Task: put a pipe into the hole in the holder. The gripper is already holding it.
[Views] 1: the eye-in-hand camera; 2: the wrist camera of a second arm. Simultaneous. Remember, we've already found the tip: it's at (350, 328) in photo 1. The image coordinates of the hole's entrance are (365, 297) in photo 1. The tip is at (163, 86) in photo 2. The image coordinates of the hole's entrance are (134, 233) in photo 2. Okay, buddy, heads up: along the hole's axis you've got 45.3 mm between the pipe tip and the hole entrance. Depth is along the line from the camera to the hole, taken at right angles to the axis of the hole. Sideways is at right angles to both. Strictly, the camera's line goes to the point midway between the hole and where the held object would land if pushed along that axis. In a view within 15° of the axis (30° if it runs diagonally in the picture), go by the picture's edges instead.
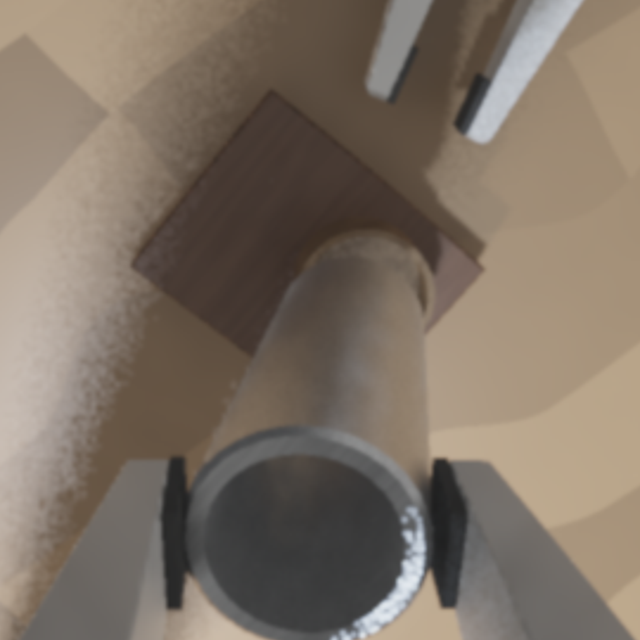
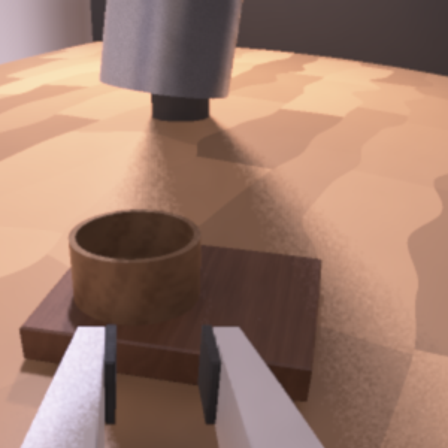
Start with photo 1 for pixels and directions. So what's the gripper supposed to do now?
Swing the pipe's rear end 7.7° right and 3.7° away from the camera, pivoting on its tip. Move the pipe 6.4 mm right and 7.3 mm away from the camera. Then guide it straight in.
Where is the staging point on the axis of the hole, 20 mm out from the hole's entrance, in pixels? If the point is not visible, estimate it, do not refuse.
(373, 317)
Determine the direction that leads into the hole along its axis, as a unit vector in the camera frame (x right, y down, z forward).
[0.00, -0.47, 0.88]
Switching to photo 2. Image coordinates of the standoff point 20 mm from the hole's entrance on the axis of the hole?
(132, 171)
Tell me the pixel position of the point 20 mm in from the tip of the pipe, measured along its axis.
(172, 16)
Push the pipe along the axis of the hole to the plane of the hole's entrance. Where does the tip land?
(166, 233)
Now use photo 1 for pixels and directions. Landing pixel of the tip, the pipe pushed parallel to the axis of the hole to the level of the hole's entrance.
(336, 282)
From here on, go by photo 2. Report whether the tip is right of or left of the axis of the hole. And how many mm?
Right, 9.7 mm
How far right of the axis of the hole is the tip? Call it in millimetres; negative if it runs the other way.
9.7
